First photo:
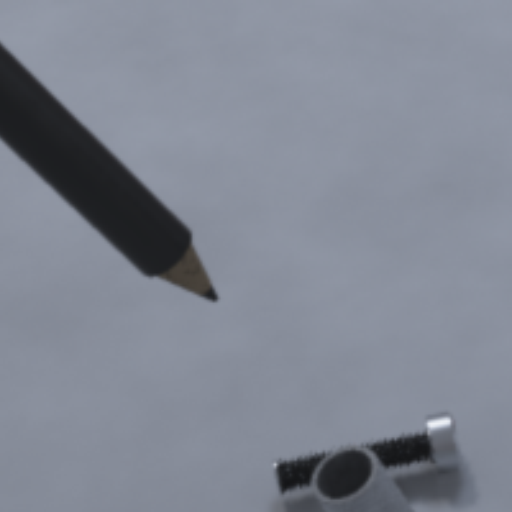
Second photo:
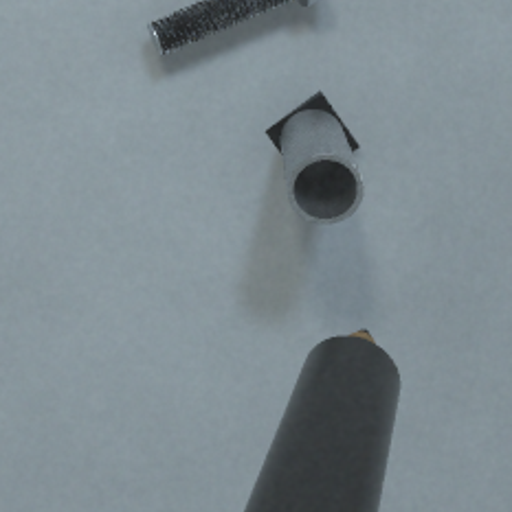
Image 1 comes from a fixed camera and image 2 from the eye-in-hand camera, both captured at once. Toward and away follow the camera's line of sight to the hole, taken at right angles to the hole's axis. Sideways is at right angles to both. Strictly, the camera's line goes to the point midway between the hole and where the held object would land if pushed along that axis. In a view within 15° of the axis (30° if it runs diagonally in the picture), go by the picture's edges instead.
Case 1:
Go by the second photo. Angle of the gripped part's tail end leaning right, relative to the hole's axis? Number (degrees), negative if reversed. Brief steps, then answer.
Leading end at (364, 332)
50 mm back along its center line: (322, 476)
If it were straight, that would be at (407, 493)
The difference has a component of 78.0 px left
At about 7.39 px/mm, that's 78.0 / 7.39 = 10.6 mm
Its tail end leans asin(10.6 / 50) = 12° that way, so its leading end points right
So: -12
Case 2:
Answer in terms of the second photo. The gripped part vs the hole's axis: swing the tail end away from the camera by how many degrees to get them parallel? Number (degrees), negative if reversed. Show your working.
Leading end at (364, 332)
50 mm back along its center line: (322, 476)
If it were straight, that would be at (407, 493)
The difference has a component of 25.4 px towards the camera
At about 6.36 px/mm, that's 25.4 / 6.36 = 4.0 mm
Its tail end leans asin(4.0 / 50) = 5° that way, so its leading end points away from the camera
So: 5
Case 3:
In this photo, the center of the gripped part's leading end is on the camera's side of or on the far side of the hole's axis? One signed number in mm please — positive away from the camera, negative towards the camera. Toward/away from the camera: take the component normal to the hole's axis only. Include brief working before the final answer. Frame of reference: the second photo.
The second photo: leading end at (364, 332), hole at (325, 189)
The first photo: leading end at (216, 299), hole at (344, 474)
Let g be the gap along the axis, d the offset away from the second photo's camera, and s the offset to the right in the second photo
s ≈ 0.2 mm
In the second photo it looks 28.1 mm out along the axis: 0.3 g + 0.95 d = 28.1
In the first photo it looks 54.4 mm out along the axis: 0.7 g - 0.65 d - 0.27 s = 54.4
Solving: g = 81.4 mm, d = 3.9 mm
So: 3.9
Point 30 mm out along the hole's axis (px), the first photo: (299, 409)
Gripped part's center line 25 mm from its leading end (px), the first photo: (151, 237)
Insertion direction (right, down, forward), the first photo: [0.28, 0.57, 0.77]
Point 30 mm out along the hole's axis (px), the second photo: (335, 226)
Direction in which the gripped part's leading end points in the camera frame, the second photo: [0.40, -0.24, 0.89]
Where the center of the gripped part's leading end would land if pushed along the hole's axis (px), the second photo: (329, 201)
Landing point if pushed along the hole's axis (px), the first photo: (345, 483)
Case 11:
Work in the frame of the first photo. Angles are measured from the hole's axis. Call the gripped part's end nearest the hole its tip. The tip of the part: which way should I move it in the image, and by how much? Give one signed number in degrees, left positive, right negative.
9°
